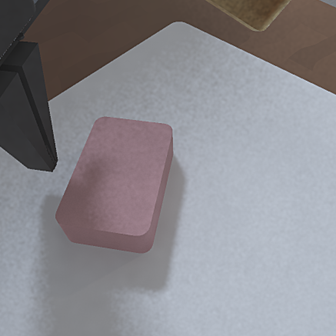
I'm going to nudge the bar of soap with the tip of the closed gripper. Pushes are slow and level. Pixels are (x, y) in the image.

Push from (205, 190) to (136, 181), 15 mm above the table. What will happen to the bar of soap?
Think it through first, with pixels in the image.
In the image, it goes mostly left.
The center of mass is at (121, 179).
The push's line passes through the center of mass.
Pushing left, through the center of mass, slides it with almost no turn.
Answer: It slides along with almost no turn.
